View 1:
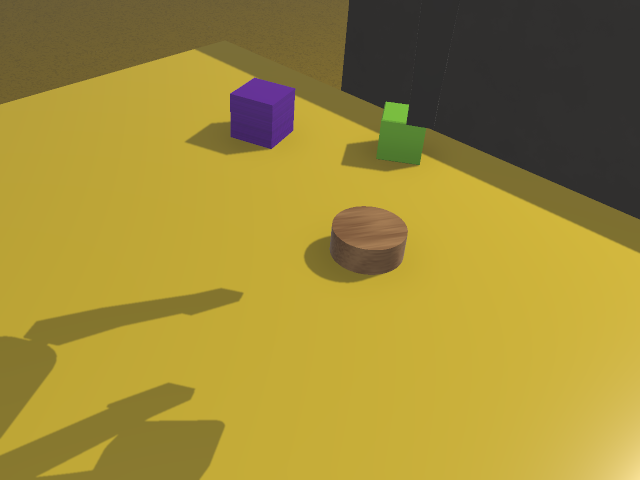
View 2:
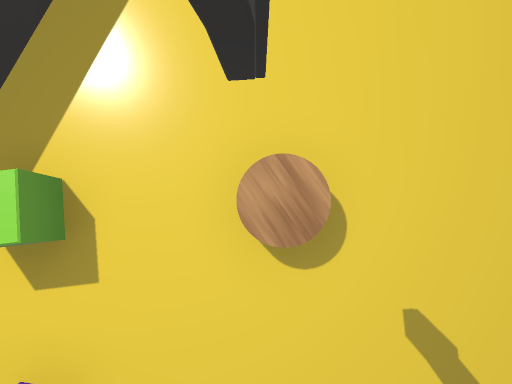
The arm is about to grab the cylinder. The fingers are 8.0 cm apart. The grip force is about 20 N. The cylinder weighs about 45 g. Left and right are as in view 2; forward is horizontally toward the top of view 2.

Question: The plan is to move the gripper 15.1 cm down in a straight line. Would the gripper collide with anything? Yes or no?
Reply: Yes
